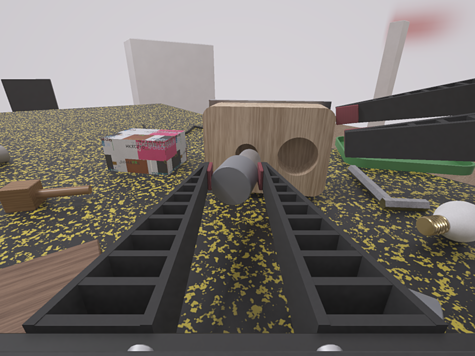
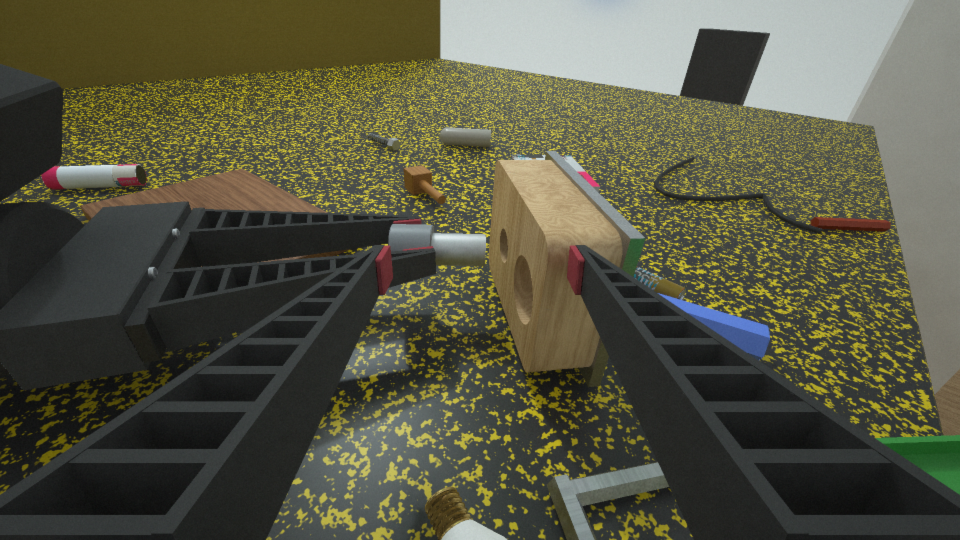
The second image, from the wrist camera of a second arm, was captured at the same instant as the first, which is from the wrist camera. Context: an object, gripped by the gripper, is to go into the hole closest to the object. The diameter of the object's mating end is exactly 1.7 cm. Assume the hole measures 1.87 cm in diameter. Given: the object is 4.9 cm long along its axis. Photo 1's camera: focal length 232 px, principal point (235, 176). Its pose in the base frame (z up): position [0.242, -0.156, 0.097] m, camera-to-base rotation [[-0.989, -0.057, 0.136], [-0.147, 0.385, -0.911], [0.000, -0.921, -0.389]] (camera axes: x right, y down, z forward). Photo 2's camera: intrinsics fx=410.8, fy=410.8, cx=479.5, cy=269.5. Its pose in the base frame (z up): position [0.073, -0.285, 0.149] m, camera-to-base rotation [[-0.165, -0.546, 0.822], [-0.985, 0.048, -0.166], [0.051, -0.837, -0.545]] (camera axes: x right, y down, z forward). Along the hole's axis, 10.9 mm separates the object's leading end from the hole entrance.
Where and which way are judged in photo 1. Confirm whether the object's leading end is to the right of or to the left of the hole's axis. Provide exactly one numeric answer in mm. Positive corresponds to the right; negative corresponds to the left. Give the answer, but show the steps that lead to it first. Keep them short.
Tip at (249, 159), hole at (246, 154)
Gap along the axis ≈ 10.9 mm
Pushed straight in, it lands at (251, 155)
Its miss has a component of 4.5 px to the right
Scale that way ≈ 1.23 px/mm
Offset = 4.5 / 1.23 = 3.7 mm
Answer: 3.7
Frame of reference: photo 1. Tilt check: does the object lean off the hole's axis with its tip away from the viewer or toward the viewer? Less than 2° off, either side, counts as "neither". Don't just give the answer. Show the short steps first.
Tip at (249, 159)
30 mm back along its center line: (238, 174)
If it were straight, that would be at (245, 174)
The difference has a component of 2.3 px away from the viewer
At about 1.4 px/mm, that's 2.3 / 1.4 = 1.6 mm
Its rear end leans asin(1.6 / 30) = 3° that way, so its tip points toward the viewer
Answer: toward
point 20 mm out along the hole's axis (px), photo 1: (243, 163)
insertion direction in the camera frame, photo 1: [0.15, -0.39, 0.91]
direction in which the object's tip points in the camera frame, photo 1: [0.29, -0.39, 0.87]
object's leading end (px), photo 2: (485, 250)
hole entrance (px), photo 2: (503, 245)
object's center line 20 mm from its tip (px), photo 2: (447, 249)
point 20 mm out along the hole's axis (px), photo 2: (466, 247)
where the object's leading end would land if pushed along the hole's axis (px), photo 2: (505, 249)
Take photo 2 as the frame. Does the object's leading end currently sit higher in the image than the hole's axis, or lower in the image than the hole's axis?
lower
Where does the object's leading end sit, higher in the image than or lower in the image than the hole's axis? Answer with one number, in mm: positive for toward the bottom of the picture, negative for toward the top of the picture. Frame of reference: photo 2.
2.1
